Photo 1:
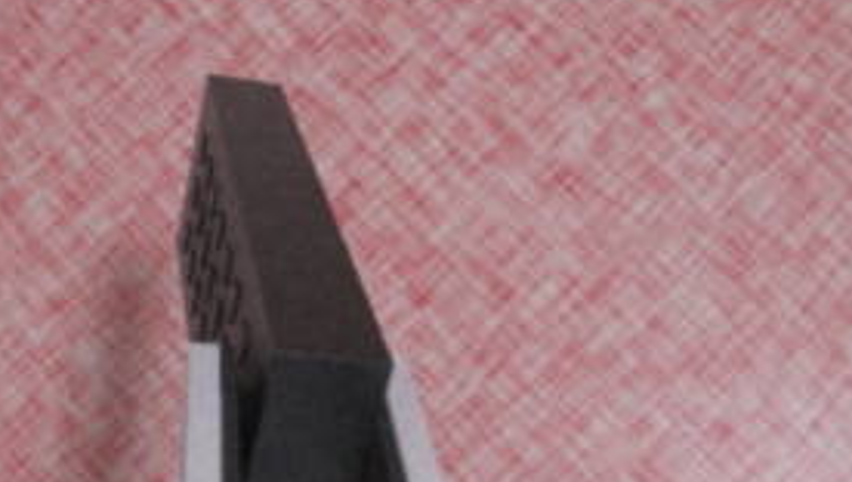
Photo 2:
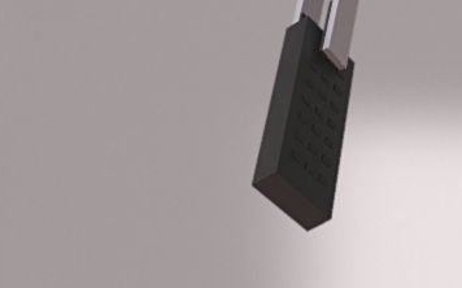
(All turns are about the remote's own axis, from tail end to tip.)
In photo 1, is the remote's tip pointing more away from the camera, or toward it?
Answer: Away

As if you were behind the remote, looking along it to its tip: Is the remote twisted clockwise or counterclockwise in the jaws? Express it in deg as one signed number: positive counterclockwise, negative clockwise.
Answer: -5.9

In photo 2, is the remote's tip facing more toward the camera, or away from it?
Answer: Toward
